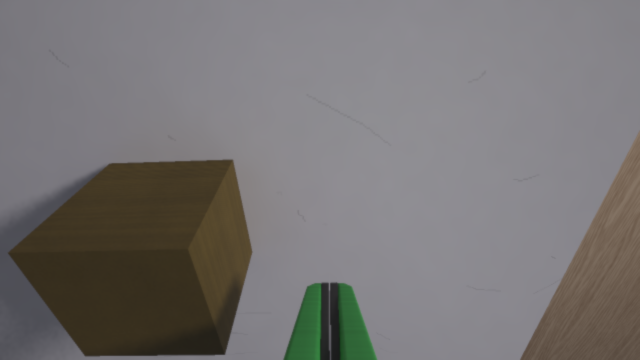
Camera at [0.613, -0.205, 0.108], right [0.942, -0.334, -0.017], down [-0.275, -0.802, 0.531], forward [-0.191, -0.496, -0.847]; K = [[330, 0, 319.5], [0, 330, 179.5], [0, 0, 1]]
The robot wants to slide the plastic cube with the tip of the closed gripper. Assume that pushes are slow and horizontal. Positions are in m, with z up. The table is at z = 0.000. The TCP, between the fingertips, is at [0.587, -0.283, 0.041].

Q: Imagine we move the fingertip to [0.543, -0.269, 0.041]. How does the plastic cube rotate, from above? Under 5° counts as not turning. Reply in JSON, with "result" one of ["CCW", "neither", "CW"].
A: {"result": "neither"}

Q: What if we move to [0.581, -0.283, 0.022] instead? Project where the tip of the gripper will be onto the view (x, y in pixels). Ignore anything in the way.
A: [312, 249]

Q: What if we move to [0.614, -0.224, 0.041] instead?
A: [363, 73]

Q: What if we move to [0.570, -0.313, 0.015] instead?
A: [314, 293]

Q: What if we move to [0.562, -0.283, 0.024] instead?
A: [263, 266]

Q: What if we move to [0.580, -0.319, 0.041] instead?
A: [344, 357]

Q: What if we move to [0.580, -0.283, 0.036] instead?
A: [308, 281]
